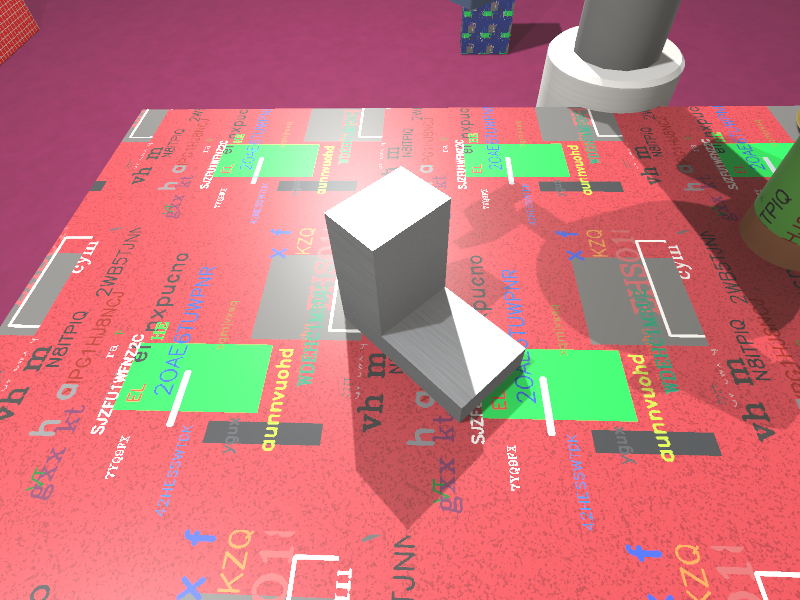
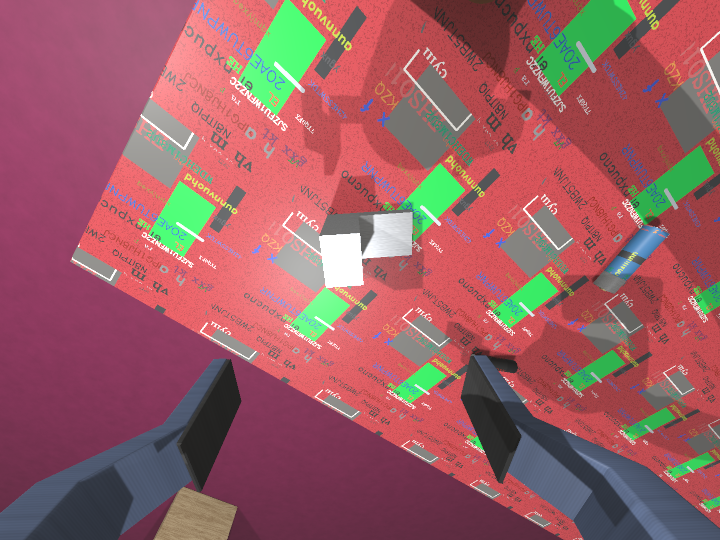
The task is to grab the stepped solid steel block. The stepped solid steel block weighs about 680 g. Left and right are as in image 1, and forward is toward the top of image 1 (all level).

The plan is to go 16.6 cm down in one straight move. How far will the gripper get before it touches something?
About 14.1 cm
